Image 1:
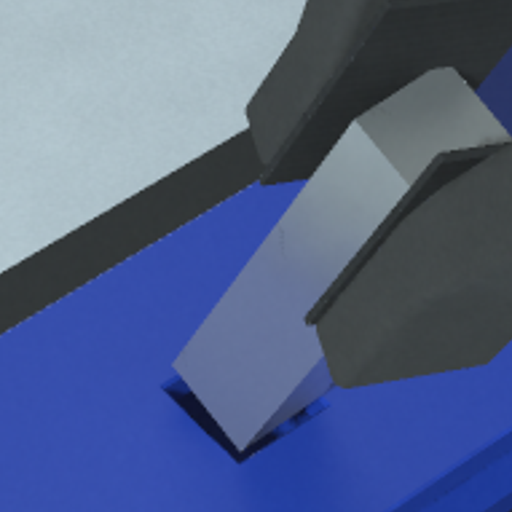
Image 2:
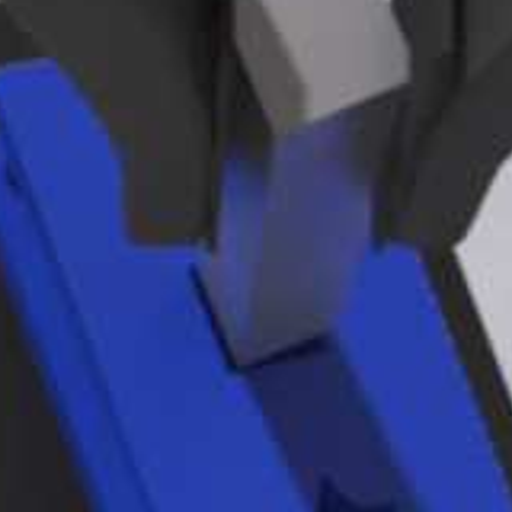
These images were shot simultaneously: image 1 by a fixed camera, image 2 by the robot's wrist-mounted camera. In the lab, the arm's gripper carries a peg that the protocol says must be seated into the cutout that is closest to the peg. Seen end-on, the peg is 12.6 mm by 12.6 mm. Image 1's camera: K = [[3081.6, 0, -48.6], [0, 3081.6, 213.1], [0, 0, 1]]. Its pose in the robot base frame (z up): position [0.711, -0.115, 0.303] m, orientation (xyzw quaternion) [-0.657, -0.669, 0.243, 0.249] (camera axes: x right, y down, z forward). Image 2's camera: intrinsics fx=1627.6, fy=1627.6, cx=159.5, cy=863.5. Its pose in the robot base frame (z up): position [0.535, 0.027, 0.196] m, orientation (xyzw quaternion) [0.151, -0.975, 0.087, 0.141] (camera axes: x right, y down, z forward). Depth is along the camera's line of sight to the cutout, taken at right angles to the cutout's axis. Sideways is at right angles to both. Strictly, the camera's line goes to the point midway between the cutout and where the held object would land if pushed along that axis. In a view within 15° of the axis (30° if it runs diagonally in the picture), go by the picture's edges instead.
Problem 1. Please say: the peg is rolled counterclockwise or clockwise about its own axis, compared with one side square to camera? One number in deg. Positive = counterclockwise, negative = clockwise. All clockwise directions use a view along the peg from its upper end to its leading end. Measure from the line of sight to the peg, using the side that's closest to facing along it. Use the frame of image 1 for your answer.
-14.4

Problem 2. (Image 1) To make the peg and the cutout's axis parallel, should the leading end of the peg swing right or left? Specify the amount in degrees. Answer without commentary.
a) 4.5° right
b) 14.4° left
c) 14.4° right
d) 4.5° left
c

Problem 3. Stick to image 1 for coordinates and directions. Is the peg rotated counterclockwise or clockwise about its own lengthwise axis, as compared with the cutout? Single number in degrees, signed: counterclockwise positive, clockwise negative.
2.2

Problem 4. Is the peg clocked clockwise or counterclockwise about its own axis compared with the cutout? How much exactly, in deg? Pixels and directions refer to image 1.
2.2° counterclockwise

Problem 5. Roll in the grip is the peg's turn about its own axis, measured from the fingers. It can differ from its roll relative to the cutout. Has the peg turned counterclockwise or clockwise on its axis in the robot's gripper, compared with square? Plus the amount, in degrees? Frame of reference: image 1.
23.0° counterclockwise

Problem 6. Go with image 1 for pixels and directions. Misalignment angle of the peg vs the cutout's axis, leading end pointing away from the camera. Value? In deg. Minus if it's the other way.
12.6

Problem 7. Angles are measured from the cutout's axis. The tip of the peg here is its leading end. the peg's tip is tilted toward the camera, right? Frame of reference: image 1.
no

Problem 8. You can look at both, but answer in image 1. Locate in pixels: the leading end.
(246, 380)

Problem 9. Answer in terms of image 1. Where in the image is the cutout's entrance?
(245, 395)

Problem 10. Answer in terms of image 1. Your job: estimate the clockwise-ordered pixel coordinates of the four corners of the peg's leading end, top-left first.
(171, 364), (252, 310), (321, 395), (240, 452)

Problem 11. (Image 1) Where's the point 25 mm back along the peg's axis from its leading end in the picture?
(318, 291)

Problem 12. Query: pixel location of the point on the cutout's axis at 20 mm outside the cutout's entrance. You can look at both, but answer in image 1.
(260, 284)

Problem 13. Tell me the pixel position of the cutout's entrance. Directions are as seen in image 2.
(258, 310)

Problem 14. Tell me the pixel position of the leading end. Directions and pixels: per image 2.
(267, 298)

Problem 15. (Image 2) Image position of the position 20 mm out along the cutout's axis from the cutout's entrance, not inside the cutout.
(324, 227)

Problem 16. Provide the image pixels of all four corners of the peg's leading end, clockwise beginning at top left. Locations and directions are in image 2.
(197, 270), (295, 228), (336, 326), (239, 367)

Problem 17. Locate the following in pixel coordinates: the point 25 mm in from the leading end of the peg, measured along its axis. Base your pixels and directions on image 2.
(283, 214)

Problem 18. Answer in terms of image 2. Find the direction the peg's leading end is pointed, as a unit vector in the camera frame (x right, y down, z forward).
[0.00, 0.00, 1.00]

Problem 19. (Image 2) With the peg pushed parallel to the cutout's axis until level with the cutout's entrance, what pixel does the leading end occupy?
(258, 309)

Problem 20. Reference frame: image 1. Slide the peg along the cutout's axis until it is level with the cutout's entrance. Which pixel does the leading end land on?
(244, 396)
